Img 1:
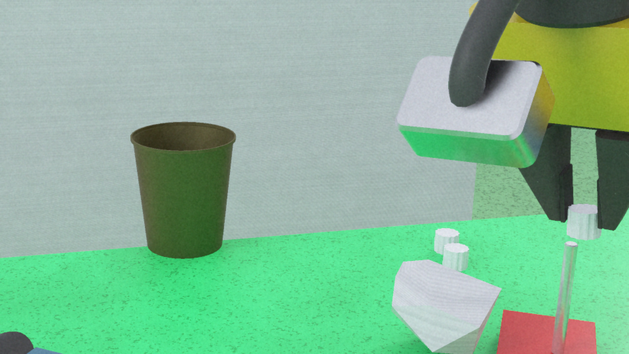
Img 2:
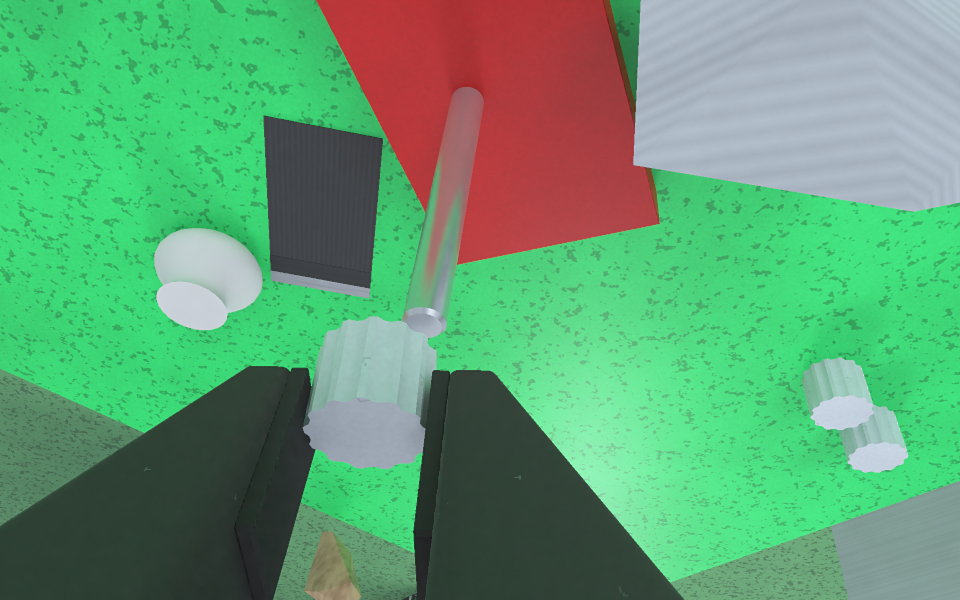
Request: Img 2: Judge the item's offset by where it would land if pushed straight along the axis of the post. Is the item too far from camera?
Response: Yes
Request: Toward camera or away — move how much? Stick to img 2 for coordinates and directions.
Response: 1.2 mm toward the camera.
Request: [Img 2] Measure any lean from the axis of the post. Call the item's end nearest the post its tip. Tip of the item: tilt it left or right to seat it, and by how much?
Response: Right by 4°
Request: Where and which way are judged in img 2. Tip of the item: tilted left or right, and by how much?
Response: Left by 4°
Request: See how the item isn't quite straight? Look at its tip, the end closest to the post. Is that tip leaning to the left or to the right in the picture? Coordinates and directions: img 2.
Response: Left
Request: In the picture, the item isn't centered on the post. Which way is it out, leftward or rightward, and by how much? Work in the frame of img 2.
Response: Leftward, 5.2 mm
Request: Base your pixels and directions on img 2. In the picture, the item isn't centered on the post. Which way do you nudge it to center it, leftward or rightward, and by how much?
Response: Rightward, 5.2 mm
